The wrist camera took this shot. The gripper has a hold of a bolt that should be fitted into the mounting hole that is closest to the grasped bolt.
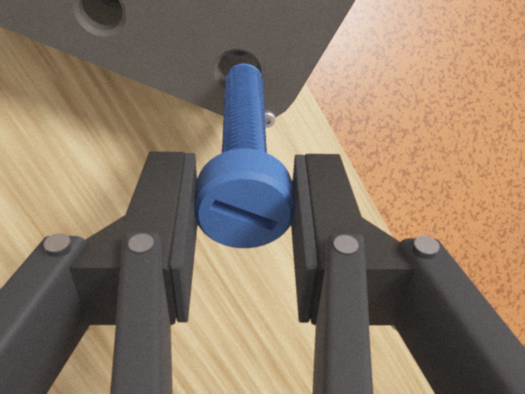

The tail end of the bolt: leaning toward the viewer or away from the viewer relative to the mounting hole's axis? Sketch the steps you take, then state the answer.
Tip at (244, 80)
50 mm back along its center line: (244, 172)
If it were straight, that would be at (243, 179)
The difference has a component of 6.5 px toward the viewer
At about 3.15 px/mm, that's 6.5 / 3.15 = 2.1 mm
Its tail end leans asin(2.1 / 50) = 2° that way, so its tip points away from the viewer
Answer: toward

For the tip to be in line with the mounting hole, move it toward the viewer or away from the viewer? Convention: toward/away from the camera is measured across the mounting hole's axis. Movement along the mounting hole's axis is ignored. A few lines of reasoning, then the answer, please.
Tip at (244, 80), mounting hole at (237, 71)
Gap along the axis ≈ 0.4 mm
Pushed straight in, it lands at (244, 79)
Its miss has a component of 8.0 px away from the viewer
Scale that way ≈ 2.85 px/mm
Offset = 8.0 / 2.85 = 2.8 mm
Answer: toward

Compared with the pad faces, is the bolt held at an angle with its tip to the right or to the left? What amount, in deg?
0°

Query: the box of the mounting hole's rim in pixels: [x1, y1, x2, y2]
[217, 52, 257, 88]

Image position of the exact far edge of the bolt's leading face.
(243, 96)

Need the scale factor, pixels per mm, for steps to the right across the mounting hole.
3.2

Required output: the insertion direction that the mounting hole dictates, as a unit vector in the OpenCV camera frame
[-0.03, -0.66, 0.75]
